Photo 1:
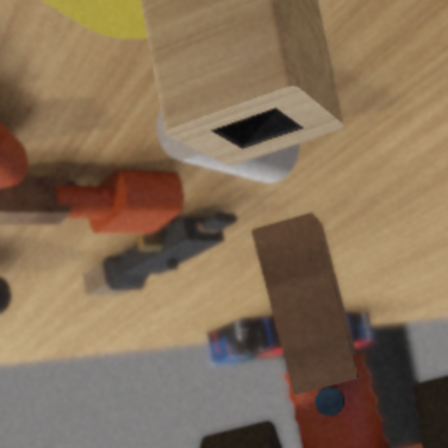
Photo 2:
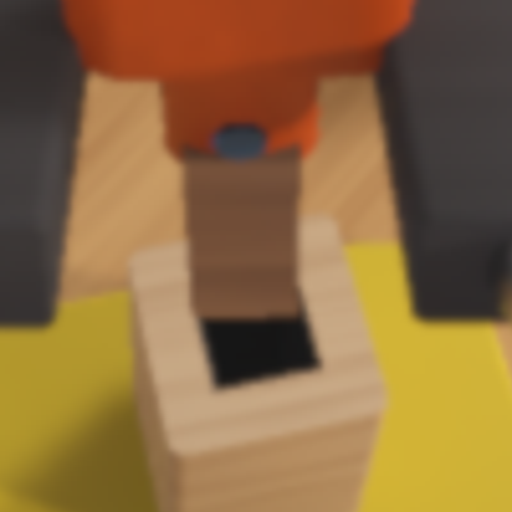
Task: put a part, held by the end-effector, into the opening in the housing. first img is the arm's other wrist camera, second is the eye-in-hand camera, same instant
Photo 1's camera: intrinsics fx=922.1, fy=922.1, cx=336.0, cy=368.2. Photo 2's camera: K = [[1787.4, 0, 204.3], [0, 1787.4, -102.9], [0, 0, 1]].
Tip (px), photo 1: (287, 225)
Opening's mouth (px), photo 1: (258, 129)
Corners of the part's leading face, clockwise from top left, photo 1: (252, 229), (312, 212), (320, 221), (264, 237)
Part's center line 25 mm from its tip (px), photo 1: (335, 408)
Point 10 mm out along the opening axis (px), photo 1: (272, 200)
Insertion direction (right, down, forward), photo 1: [-0.20, -0.98, 0.10]
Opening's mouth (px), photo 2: (255, 328)
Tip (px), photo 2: (244, 271)
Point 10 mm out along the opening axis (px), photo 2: (260, 278)
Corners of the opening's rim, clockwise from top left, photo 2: (193, 292), (292, 272), (318, 366), (216, 387)
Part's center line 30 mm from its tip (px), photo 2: (238, 42)
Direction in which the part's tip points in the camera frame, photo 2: [0.03, 0.67, 0.74]
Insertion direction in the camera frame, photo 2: [-0.02, 0.60, 0.80]
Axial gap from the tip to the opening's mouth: 14 mm
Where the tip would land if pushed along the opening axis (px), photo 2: (238, 343)
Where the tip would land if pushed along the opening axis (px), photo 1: (267, 123)
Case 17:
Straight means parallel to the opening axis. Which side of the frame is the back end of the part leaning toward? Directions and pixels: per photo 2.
Left
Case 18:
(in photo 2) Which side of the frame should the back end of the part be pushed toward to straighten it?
Right
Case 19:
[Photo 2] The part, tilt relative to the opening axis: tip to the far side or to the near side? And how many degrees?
Near side, 5 deg
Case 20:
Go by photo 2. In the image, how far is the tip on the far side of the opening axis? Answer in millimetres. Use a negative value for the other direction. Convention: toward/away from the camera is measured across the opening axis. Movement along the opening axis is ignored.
-2
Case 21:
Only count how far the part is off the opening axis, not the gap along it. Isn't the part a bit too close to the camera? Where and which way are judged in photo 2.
Yes
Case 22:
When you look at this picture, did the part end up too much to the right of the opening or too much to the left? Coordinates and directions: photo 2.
left
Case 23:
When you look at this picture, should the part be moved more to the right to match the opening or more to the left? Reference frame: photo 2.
right
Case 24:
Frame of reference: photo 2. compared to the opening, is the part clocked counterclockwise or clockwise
clockwise
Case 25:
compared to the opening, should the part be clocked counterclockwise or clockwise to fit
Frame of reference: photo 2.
counterclockwise
